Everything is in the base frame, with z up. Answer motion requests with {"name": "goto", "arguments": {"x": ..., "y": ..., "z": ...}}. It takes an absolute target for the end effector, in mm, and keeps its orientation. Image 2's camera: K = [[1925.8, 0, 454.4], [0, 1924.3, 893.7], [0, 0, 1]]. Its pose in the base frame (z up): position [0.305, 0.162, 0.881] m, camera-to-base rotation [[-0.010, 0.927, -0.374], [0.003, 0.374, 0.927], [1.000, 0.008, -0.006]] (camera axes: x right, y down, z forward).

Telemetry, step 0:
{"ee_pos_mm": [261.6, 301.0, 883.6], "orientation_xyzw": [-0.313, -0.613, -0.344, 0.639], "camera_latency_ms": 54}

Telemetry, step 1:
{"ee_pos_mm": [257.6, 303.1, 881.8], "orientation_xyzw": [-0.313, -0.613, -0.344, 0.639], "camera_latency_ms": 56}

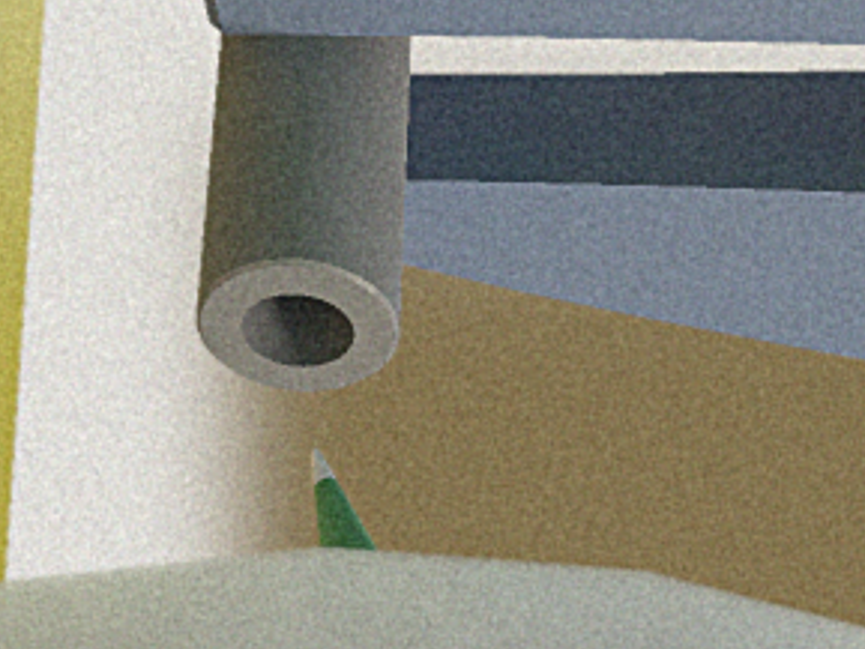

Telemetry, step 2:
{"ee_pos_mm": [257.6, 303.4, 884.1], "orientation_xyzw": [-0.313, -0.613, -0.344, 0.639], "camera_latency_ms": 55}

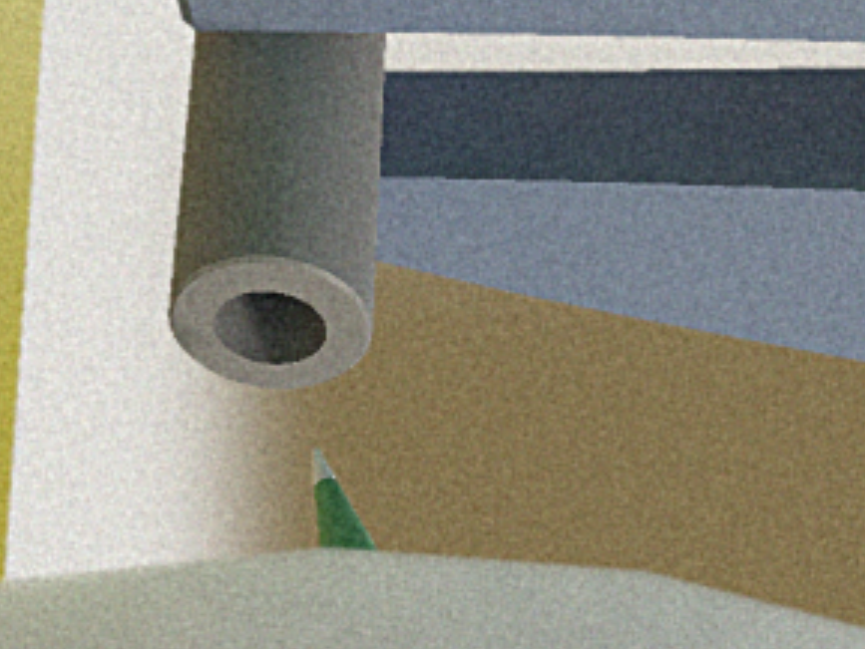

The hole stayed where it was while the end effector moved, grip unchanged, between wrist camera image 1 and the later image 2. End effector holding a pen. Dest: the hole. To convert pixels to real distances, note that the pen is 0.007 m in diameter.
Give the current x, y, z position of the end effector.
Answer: [257.6, 303.4, 884.1]
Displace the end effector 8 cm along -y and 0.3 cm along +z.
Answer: {"name": "goto", "arguments": {"x": 257.6, "y": 223.4, "z": 887.1}}
